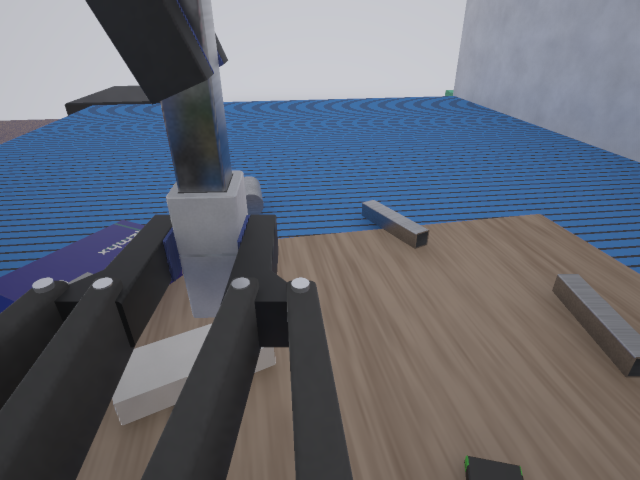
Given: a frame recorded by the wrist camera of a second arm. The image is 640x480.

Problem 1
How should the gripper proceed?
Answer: It's lined up and straight, so guide it straight in.
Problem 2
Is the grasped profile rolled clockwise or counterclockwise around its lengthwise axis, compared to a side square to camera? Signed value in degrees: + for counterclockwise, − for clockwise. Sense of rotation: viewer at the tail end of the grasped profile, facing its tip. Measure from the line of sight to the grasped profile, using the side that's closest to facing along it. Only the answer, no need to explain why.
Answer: -14
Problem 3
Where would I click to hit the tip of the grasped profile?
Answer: (206, 182)
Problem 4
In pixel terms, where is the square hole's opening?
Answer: (206, 182)
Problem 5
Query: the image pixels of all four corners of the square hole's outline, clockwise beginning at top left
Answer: (188, 174), (233, 173), (226, 192), (177, 193)
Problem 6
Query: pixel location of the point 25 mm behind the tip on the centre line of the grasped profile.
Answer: (193, 103)
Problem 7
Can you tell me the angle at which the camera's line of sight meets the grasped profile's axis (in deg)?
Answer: 68 degrees
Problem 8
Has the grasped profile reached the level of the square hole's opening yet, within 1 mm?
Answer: Yes
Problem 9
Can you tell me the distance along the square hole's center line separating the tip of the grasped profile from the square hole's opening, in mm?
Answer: 0 mm
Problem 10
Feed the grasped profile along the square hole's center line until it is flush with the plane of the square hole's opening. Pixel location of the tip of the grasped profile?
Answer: (206, 183)
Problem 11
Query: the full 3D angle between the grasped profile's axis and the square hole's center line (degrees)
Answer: 0 degrees
